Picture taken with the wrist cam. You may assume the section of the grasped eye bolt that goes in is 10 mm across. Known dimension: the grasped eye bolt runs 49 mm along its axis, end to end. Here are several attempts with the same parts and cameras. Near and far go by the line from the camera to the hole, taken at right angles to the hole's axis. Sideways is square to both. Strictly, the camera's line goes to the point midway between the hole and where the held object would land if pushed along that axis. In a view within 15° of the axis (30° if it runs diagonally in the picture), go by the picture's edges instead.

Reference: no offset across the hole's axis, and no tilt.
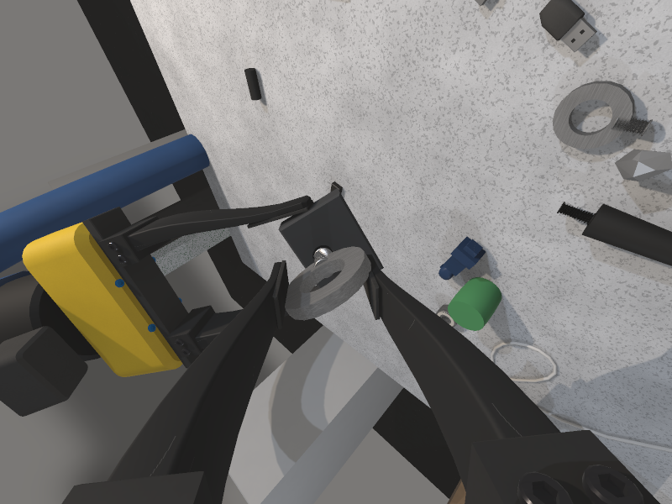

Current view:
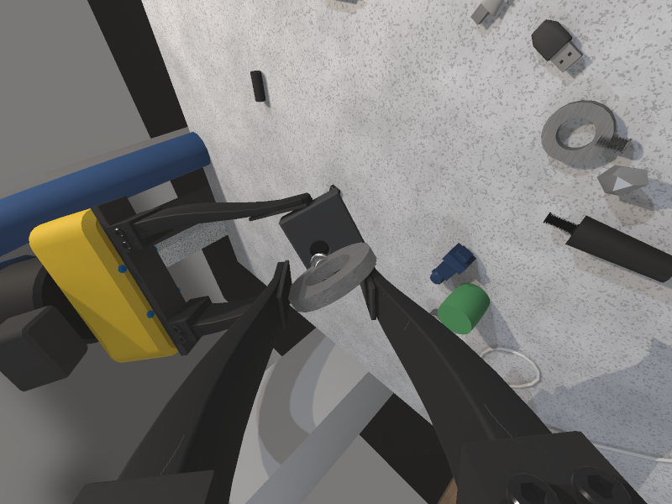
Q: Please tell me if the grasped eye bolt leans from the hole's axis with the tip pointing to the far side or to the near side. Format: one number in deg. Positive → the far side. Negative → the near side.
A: 9
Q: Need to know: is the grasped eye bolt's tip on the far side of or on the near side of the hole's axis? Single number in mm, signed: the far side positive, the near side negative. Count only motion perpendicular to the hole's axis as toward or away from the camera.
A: 3
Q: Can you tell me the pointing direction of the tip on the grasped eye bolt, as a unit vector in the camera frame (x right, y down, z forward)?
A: [-0.20, -0.16, 0.97]

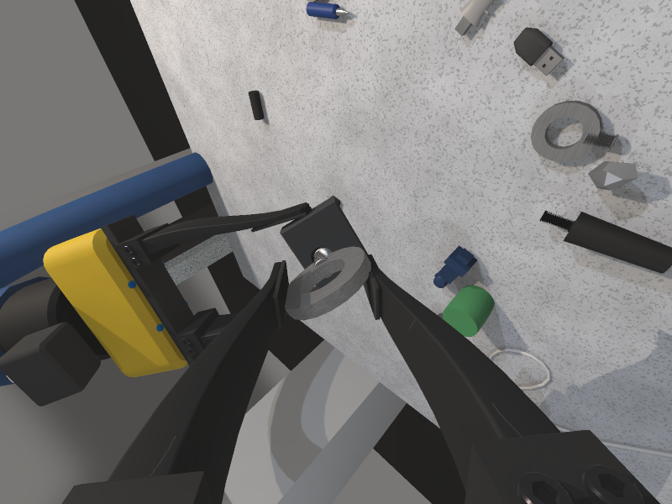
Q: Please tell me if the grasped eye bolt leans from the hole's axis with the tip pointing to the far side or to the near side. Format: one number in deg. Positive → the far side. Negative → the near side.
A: -3
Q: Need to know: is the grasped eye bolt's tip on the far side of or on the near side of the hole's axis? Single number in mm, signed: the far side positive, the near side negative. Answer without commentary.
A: -5
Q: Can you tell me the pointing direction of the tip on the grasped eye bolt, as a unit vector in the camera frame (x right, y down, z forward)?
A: [-0.06, -0.34, 0.94]

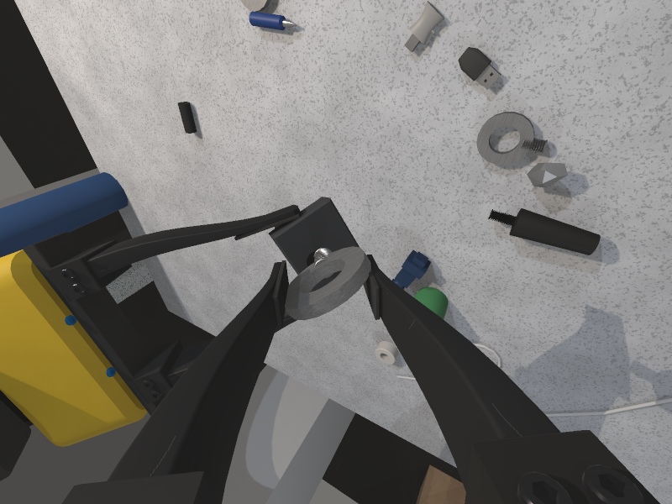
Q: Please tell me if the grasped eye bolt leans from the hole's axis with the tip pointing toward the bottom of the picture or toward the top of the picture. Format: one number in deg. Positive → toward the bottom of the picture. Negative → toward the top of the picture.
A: -7
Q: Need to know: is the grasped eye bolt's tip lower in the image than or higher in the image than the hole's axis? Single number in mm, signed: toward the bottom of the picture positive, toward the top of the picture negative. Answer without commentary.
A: -3
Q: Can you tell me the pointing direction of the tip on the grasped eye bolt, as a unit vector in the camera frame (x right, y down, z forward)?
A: [-0.06, -0.34, 0.94]

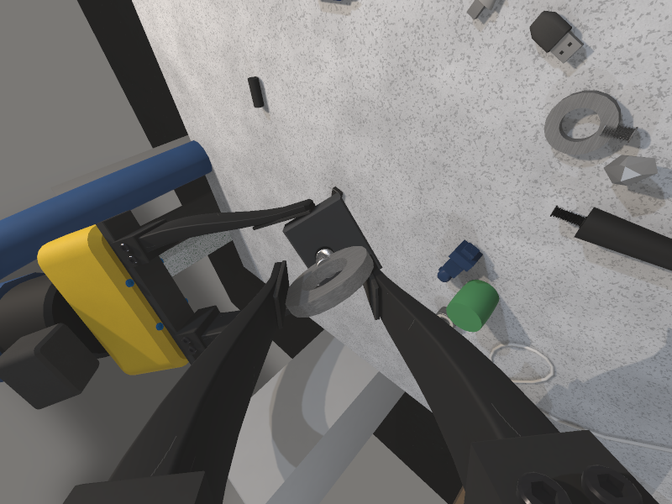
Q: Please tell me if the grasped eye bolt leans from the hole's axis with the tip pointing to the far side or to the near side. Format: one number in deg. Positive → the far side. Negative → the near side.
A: 2
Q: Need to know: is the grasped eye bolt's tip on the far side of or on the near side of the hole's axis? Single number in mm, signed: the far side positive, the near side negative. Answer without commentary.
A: -2
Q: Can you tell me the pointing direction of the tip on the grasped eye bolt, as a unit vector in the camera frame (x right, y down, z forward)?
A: [-0.06, -0.30, 0.95]

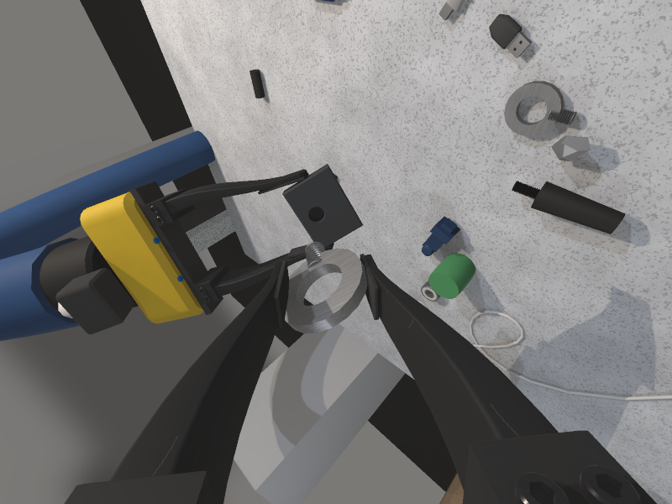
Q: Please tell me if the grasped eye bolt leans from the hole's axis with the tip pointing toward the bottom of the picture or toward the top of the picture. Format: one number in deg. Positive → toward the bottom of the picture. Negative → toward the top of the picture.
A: -15
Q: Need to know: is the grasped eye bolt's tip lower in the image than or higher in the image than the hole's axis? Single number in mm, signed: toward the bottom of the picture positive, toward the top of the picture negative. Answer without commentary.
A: 5
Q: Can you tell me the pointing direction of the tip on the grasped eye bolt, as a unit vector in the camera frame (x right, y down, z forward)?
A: [-0.16, -0.57, 0.81]

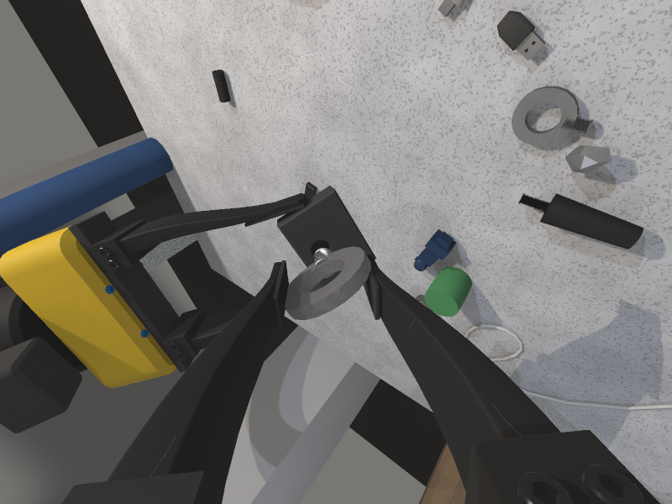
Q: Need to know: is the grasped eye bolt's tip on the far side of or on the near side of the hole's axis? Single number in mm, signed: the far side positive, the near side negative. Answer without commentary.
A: 0
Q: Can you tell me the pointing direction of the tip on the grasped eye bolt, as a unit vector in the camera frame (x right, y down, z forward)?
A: [-0.06, -0.34, 0.94]

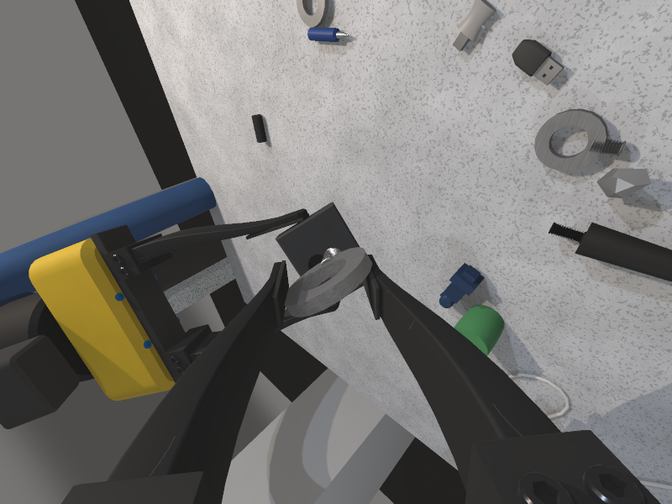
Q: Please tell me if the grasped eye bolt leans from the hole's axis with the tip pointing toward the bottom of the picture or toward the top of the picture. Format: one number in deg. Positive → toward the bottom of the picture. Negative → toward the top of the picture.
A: -8
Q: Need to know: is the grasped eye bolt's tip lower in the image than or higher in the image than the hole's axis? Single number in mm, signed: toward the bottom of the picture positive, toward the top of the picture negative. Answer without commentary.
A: -5
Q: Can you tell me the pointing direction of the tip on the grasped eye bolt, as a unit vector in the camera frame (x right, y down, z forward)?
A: [0.09, -0.33, 0.94]
